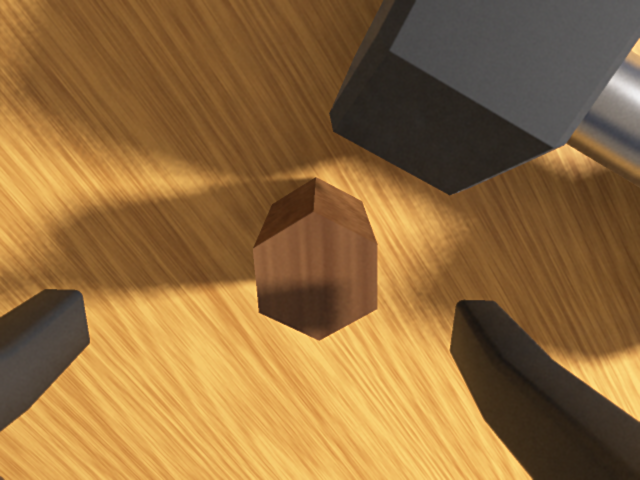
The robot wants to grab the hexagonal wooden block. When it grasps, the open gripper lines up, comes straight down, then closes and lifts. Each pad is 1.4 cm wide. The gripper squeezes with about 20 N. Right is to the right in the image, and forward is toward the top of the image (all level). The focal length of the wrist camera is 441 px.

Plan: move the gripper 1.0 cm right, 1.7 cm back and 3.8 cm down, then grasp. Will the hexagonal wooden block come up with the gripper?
No.
